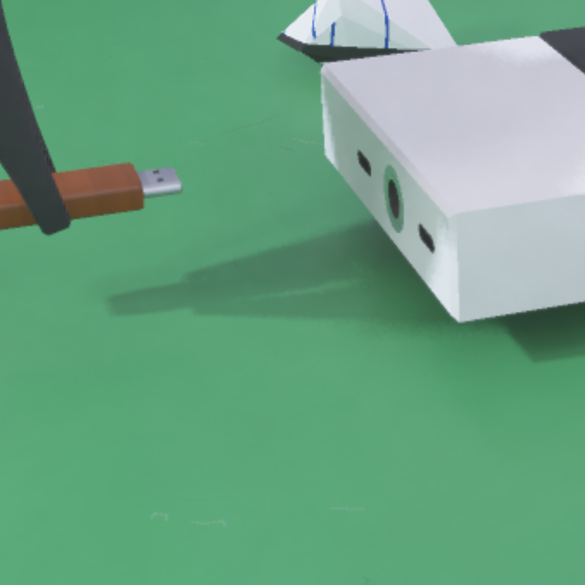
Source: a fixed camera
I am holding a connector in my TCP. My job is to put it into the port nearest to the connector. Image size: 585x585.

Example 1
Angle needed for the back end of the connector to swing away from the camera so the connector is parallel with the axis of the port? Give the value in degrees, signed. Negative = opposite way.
0.0

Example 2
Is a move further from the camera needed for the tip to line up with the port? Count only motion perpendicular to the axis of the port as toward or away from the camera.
Yes

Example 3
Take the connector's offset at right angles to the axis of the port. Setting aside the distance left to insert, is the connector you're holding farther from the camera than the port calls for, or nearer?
Nearer

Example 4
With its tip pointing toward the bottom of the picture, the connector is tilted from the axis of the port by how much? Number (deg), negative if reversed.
0.0

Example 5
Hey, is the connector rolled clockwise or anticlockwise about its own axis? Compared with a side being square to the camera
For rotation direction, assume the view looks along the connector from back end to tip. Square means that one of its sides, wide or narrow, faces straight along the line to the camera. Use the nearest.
Clockwise
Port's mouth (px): (364, 162)
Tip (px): (177, 179)
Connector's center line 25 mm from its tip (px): (34, 200)
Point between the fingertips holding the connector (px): (53, 211)
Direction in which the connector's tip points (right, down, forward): [0.95, -0.17, 0.27]
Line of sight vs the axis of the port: 75.9°
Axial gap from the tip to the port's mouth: 34.7 mm
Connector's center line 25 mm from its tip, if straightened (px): (34, 200)
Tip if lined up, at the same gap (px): (176, 189)
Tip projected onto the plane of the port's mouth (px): (366, 153)
